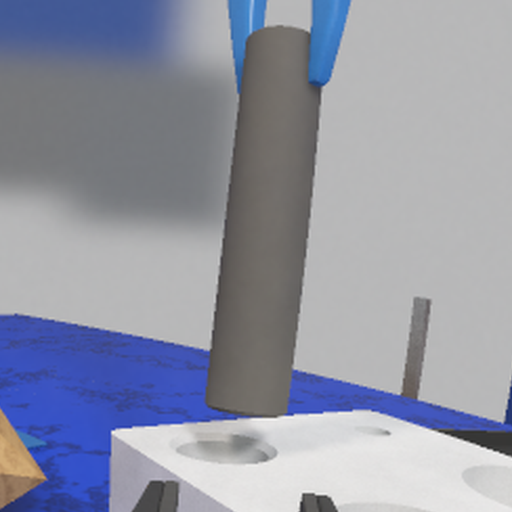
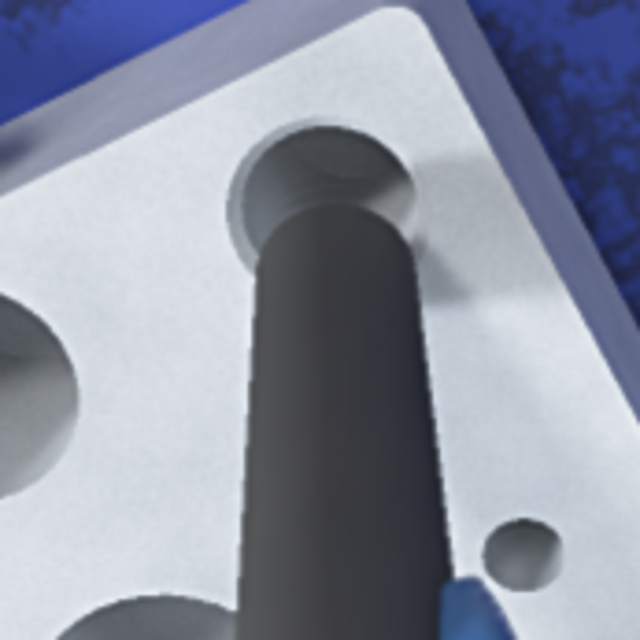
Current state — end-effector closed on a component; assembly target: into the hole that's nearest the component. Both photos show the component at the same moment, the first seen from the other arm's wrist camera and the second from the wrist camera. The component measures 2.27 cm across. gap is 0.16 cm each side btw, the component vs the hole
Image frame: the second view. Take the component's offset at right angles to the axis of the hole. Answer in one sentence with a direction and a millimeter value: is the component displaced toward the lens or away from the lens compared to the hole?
It is displaced 4.9 mm away from the lens.
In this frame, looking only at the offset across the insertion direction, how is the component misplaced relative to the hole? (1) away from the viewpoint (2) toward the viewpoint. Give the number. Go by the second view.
1
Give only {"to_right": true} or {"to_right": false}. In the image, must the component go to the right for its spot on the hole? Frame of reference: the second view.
{"to_right": false}
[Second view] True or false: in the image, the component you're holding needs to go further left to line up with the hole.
True
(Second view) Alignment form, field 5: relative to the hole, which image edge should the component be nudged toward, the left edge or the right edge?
Left edge
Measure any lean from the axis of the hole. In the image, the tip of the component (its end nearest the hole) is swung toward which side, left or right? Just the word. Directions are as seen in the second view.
left
